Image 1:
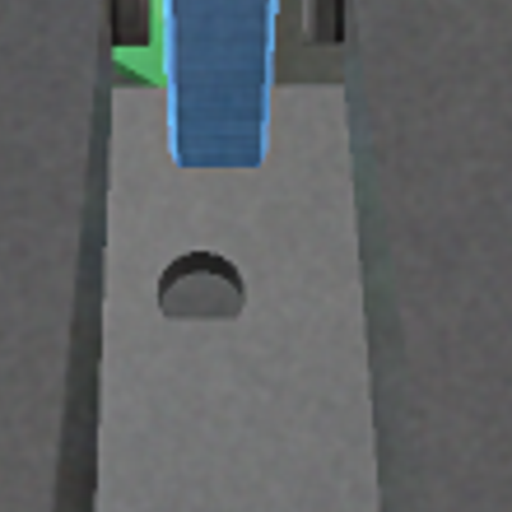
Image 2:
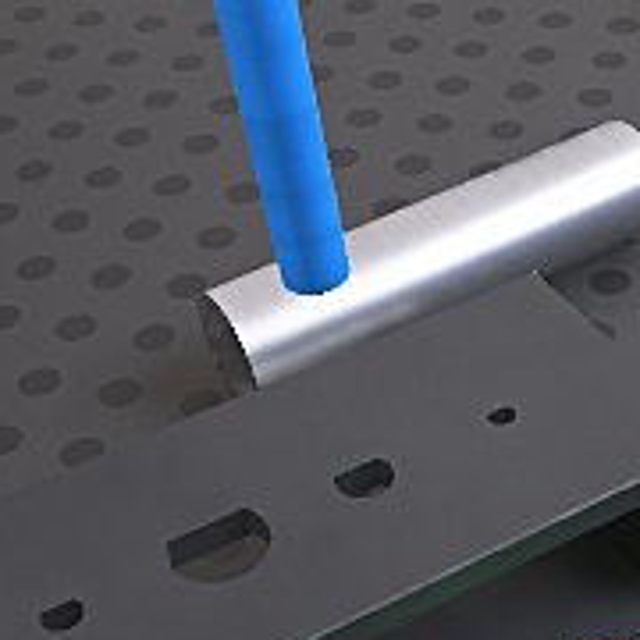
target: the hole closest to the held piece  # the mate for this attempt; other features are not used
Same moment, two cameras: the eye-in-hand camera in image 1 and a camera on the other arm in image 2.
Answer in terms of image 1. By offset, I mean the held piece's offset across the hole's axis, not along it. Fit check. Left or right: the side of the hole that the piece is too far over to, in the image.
Right
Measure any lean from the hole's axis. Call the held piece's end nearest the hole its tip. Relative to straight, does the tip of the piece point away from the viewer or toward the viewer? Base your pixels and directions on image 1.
away
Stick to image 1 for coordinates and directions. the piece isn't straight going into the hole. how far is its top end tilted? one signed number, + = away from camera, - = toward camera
-6°
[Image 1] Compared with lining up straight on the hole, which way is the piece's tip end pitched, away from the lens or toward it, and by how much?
Away from the lens, 6°
